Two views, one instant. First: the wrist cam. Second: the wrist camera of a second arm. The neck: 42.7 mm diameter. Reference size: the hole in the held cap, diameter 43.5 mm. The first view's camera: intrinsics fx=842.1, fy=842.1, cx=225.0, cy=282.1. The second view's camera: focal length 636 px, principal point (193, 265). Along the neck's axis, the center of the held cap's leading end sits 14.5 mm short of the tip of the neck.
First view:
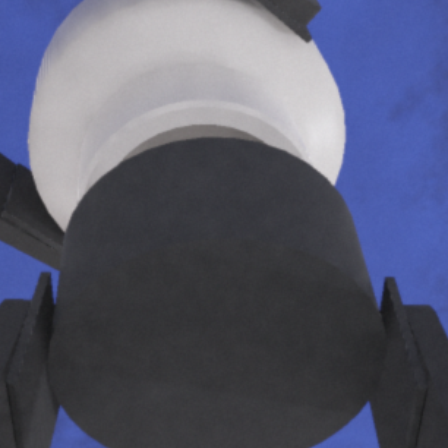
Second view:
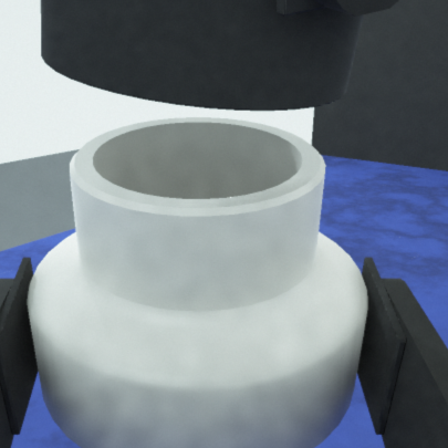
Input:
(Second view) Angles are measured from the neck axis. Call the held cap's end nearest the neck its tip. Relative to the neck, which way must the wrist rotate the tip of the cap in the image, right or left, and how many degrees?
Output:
Right, 6.4 degrees
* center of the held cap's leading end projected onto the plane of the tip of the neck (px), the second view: (195, 154)
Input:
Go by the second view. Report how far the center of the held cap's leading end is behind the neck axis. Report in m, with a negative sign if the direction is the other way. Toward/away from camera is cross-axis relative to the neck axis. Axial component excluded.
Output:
0.000
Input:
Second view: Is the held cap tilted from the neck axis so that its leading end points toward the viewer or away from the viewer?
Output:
toward
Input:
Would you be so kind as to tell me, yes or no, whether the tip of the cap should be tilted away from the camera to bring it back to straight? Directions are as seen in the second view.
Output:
Yes
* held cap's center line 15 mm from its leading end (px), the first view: (216, 328)
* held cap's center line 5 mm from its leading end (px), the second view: (199, 34)
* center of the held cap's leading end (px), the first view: (211, 262)
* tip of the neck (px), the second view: (197, 155)
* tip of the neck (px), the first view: (200, 216)
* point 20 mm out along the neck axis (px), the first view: (212, 283)
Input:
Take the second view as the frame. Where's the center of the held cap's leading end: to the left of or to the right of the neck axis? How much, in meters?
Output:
0.000 m
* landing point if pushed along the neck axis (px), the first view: (202, 216)
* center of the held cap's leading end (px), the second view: (195, 67)
